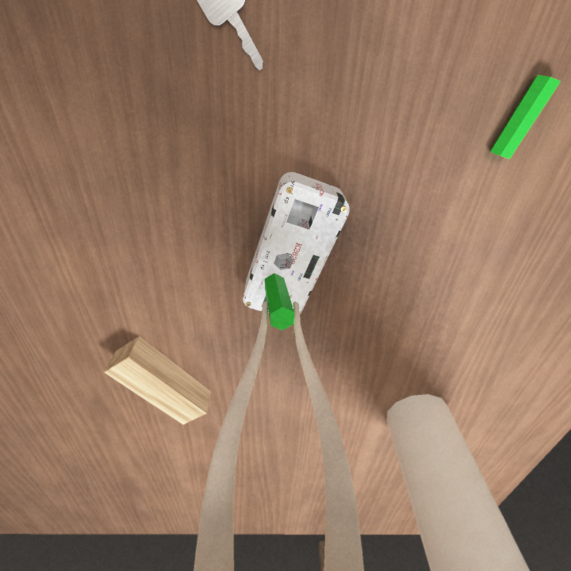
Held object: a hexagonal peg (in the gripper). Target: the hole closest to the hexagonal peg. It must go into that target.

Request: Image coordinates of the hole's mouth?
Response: (283, 261)
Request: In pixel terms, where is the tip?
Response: (274, 283)
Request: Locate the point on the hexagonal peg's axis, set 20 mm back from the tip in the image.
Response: (277, 297)
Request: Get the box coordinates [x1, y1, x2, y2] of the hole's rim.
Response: [273, 253, 293, 269]
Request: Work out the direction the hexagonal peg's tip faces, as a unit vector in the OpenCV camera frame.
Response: [-0.13, -0.43, 0.89]
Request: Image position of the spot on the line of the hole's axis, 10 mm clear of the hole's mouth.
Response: (283, 268)
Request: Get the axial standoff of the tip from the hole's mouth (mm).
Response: 29.0
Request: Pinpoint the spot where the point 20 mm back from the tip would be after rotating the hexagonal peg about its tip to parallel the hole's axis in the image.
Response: (273, 301)
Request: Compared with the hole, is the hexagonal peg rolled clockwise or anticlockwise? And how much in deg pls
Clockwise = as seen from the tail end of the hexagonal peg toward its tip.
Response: 19° anticlockwise
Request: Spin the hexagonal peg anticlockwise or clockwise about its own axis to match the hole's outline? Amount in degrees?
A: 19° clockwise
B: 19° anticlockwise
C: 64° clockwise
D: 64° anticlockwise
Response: A
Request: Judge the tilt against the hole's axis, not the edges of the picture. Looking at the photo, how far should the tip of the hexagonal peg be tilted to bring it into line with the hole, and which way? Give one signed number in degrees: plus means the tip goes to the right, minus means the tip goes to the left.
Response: 6°
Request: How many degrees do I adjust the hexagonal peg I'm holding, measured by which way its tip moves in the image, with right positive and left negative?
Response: 6°
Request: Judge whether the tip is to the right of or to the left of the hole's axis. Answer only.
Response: left
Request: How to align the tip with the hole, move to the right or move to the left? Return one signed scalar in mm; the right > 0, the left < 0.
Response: 6.3
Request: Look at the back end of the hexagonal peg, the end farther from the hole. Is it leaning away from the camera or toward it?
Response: Toward it
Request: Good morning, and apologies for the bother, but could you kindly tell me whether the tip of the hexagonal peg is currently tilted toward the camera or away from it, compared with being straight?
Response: Away
